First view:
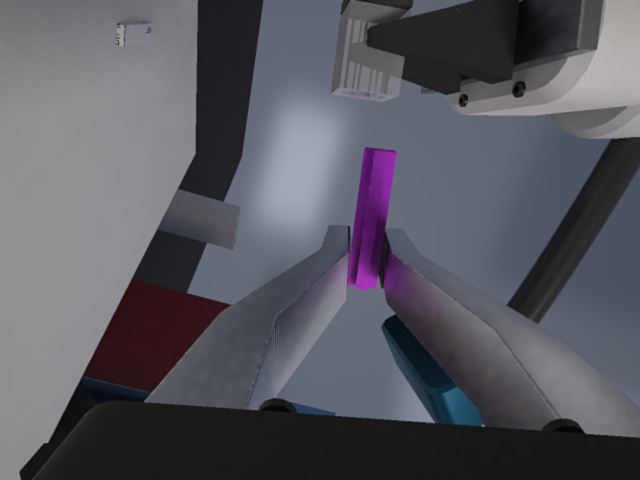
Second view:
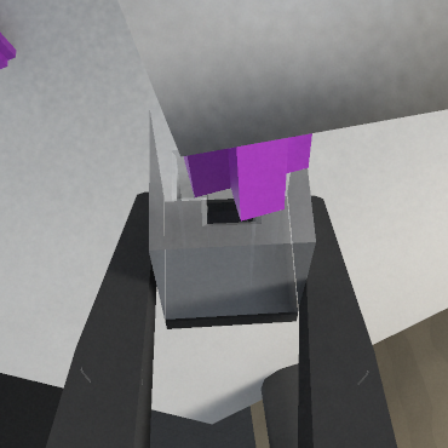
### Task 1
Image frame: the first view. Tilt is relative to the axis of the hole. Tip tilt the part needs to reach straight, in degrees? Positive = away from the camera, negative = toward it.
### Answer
+2°

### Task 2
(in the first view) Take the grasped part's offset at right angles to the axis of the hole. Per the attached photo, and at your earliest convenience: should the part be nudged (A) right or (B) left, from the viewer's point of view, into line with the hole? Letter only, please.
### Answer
B
